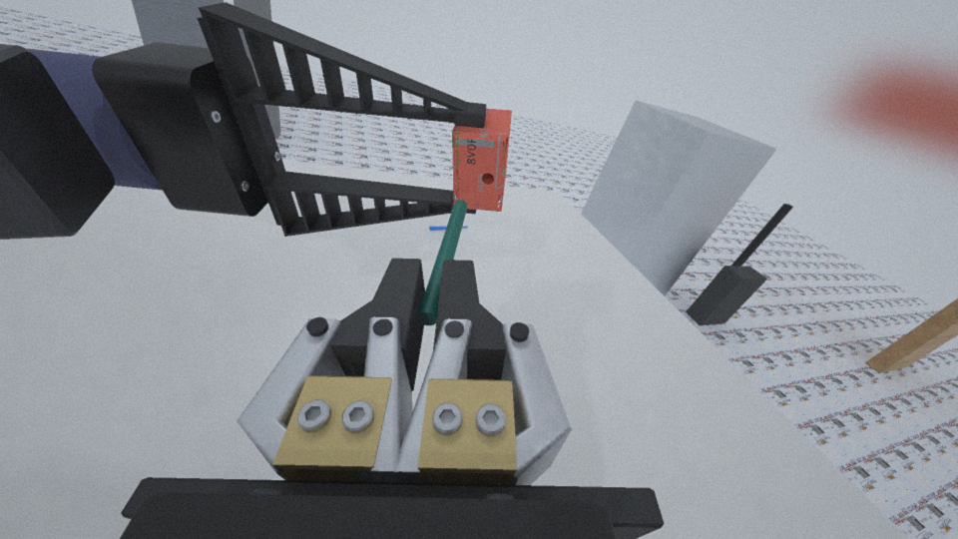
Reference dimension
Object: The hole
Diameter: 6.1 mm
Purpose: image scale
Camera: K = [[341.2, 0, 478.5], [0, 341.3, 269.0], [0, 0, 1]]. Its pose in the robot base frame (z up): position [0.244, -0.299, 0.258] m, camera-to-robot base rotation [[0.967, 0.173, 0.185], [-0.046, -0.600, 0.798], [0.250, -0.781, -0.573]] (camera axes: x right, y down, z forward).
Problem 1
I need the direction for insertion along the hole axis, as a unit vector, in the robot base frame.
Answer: [0.13, 0.98, 0.14]
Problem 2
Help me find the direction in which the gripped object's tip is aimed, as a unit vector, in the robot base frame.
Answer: [0.14, 0.99, 0.10]
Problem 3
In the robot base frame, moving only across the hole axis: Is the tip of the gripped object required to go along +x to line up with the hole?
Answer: Yes
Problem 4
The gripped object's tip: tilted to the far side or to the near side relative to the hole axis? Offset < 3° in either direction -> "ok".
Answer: ok
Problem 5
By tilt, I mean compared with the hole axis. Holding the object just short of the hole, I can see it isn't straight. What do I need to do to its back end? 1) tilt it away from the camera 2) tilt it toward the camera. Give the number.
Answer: 1
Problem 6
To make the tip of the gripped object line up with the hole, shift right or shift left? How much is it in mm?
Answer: Right, 8.9 mm
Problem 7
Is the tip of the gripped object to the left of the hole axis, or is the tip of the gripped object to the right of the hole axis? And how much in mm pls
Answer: Left, 8.9 mm
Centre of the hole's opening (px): (487, 178)
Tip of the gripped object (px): (460, 205)
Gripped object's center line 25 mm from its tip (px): (450, 239)
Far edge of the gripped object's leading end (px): (459, 211)
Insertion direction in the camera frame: [0.12, -0.68, 0.73]
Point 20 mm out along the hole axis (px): (483, 200)
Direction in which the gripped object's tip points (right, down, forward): [0.11, -0.65, 0.75]
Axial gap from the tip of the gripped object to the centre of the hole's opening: 27.4 mm
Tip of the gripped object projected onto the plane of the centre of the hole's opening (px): (469, 174)
